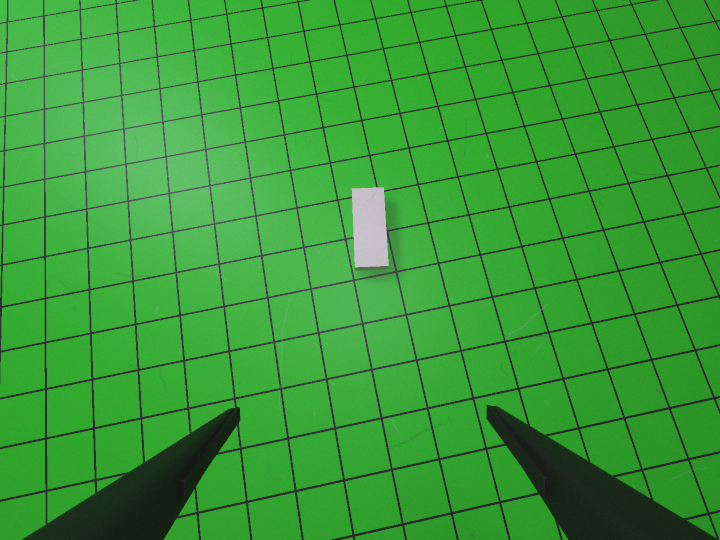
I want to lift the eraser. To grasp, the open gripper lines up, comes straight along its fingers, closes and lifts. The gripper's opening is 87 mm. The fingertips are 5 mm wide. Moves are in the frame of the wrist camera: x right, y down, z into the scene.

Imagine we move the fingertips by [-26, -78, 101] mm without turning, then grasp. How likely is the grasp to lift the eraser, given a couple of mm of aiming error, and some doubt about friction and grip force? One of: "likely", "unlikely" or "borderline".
borderline

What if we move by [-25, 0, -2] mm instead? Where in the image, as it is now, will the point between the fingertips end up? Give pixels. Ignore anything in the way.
[292, 414]

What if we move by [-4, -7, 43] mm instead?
[354, 355]

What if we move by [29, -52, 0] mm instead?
[445, 264]

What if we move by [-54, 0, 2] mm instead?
[213, 409]
